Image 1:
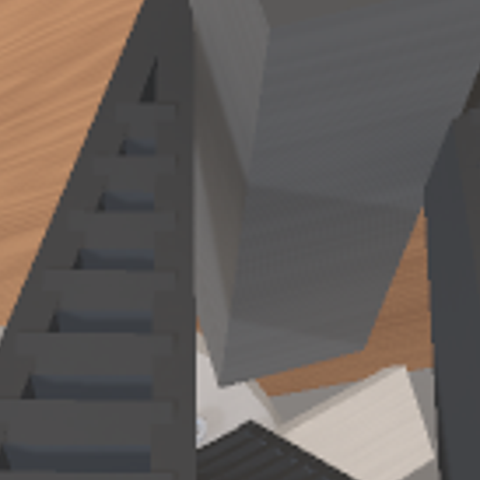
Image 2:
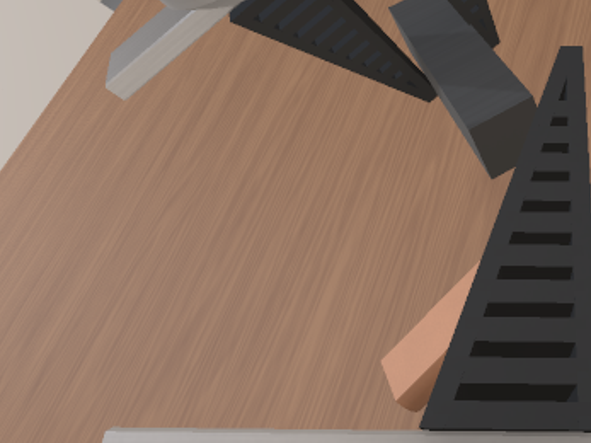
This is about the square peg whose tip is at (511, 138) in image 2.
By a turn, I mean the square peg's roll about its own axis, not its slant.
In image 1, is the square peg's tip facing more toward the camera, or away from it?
Away
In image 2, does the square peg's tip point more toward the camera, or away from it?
Toward
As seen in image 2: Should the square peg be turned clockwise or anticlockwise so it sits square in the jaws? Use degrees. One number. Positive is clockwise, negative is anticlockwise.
-16
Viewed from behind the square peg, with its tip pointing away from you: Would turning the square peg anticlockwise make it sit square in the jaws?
No
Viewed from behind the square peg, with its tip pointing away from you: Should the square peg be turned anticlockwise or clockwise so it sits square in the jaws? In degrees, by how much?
16° clockwise
